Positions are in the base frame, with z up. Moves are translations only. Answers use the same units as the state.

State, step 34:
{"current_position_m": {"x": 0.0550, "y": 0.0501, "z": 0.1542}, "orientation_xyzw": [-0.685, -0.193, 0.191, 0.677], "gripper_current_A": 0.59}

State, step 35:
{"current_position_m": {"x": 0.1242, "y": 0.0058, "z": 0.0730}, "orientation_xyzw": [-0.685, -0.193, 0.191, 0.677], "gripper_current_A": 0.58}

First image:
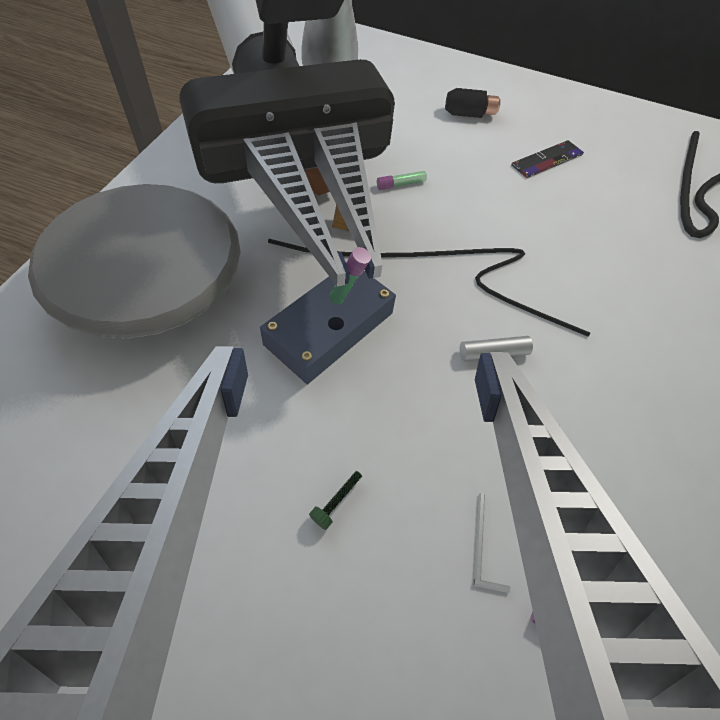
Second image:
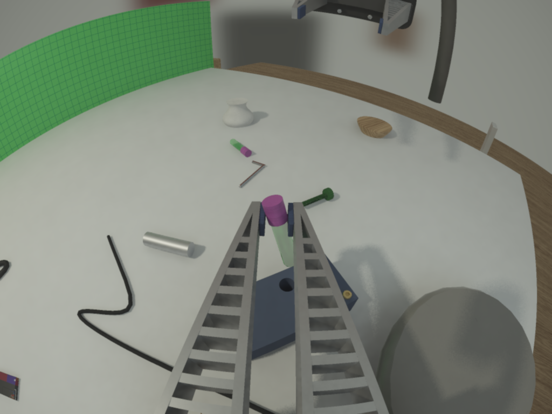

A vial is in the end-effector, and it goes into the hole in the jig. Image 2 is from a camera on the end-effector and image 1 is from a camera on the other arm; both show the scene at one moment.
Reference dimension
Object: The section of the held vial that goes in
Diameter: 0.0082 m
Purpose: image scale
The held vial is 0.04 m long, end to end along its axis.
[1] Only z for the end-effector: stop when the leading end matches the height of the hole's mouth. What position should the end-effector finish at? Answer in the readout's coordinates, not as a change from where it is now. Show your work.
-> Now at {"x": 0.1242, "y": 0.0058, "z": 0.0730}
Move by {"x": 0.0000, "y": 0.0000, "z": -0.0246}
x: 0.1242 + 0.0000 = 0.1242
y: 0.0058 + 0.0000 = 0.0058
z: 0.0730 - 0.0246 = 0.0484
Answer: {"x": 0.1242, "y": 0.0058, "z": 0.0484}
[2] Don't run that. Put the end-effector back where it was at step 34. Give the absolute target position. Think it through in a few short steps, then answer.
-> Now at {"x": 0.1242, "y": 0.0058, "z": 0.0730}
Move by {"x": -0.0692, "y": 0.0443, "z": 0.0812}
x: 0.1242 - 0.0692 = 0.0550
y: 0.0058 + 0.0443 = 0.0501
z: 0.0730 + 0.0812 = 0.1542
Answer: {"x": 0.0550, "y": 0.0501, "z": 0.1542}
